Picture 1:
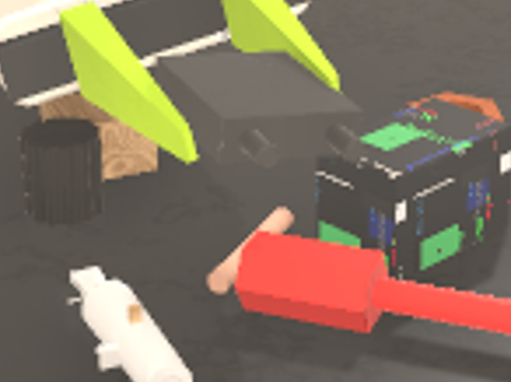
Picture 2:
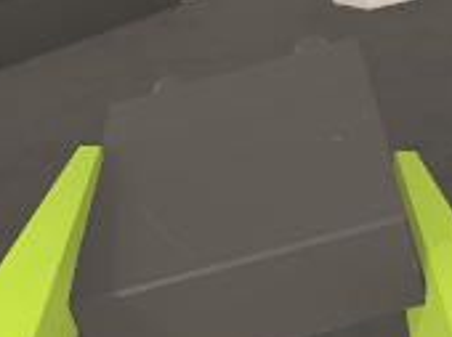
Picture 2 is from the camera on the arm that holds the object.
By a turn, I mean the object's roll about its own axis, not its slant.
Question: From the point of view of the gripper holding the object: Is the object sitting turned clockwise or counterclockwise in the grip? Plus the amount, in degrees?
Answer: counterclockwise, 18 degrees
